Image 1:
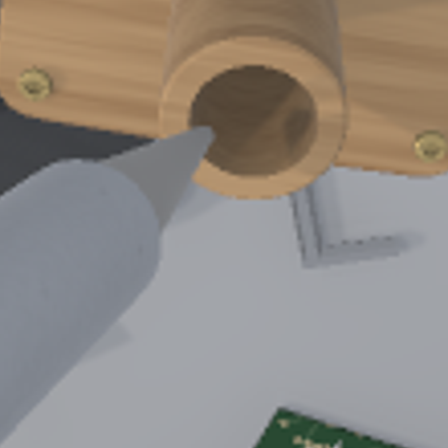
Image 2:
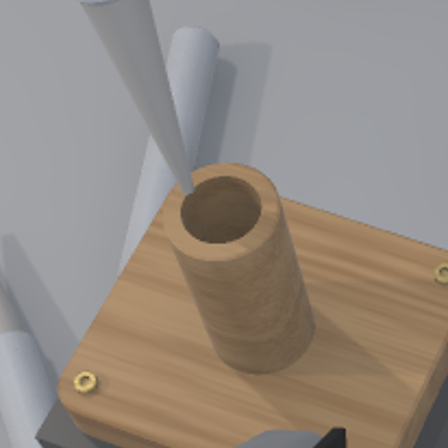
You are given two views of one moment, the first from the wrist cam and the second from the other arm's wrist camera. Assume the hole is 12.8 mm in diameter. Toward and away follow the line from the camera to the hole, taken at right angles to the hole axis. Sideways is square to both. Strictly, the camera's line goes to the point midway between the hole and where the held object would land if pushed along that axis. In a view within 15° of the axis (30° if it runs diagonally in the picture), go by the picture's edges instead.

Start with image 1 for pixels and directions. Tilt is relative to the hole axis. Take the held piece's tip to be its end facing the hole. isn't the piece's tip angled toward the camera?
no
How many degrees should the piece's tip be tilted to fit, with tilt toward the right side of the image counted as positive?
-12.7°
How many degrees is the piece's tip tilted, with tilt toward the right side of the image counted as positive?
12.7°
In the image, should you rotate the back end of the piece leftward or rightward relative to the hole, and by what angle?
Rightward, 12.7°
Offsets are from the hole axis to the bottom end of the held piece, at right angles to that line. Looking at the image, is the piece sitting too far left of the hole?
Yes
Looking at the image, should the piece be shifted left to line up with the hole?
No
